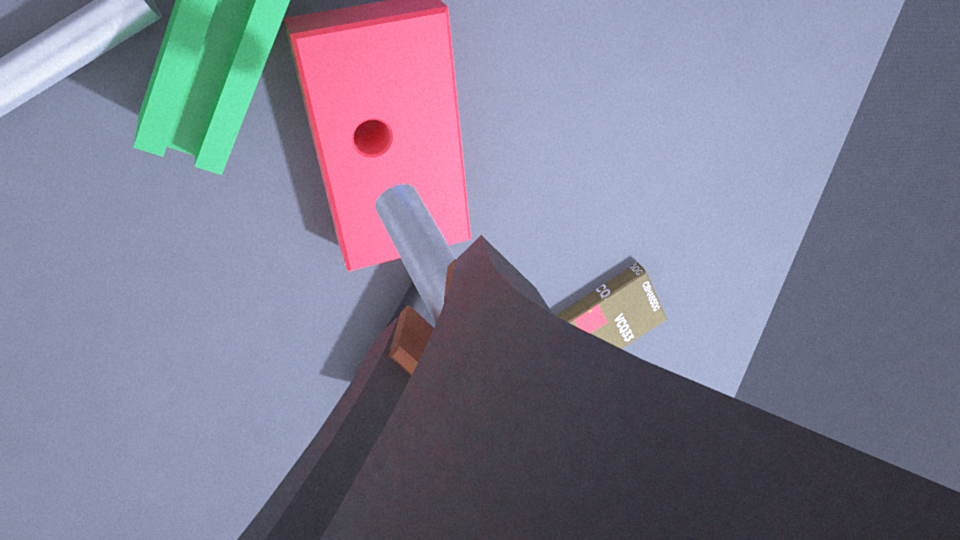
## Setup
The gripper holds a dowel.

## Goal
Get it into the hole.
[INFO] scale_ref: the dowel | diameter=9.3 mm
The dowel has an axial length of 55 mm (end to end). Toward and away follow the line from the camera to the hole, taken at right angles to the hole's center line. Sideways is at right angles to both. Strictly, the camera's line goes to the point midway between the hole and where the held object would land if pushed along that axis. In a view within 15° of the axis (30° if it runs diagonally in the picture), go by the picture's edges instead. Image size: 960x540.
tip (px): (396, 200)
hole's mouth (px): (372, 138)
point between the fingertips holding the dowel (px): (455, 310)
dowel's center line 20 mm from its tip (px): (437, 275)
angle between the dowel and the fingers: 47°
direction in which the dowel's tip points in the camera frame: [-0.45, -0.75, 0.48]
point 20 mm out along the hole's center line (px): (390, 172)
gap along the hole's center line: 40 mm
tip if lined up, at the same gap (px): (413, 214)
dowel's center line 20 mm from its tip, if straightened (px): (423, 252)
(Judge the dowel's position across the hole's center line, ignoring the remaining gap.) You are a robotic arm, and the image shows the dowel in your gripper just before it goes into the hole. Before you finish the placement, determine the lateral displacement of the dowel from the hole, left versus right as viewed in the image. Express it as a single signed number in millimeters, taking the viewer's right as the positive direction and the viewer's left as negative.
-2 mm
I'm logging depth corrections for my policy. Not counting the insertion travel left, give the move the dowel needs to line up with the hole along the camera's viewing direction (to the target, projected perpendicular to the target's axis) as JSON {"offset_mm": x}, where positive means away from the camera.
{"offset_mm": 5}
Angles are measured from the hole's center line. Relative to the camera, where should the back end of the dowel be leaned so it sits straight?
Toward the camera
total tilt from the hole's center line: 21°
